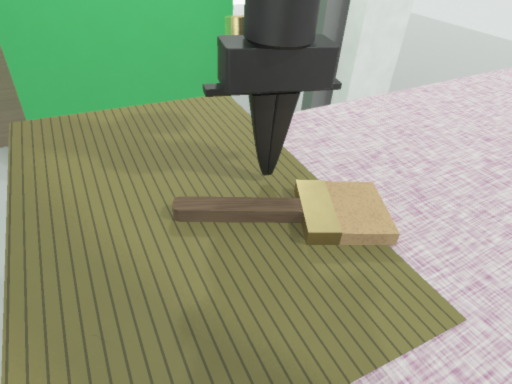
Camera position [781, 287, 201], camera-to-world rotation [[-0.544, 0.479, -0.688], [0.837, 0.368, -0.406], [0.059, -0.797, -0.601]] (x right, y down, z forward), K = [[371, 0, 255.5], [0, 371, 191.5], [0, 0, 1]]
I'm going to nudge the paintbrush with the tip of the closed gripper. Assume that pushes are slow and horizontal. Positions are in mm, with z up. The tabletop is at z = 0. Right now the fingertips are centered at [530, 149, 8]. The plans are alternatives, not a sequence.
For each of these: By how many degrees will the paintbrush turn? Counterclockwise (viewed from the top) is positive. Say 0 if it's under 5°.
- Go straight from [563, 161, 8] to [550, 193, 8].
0
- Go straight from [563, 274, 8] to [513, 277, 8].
11
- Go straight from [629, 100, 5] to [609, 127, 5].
0
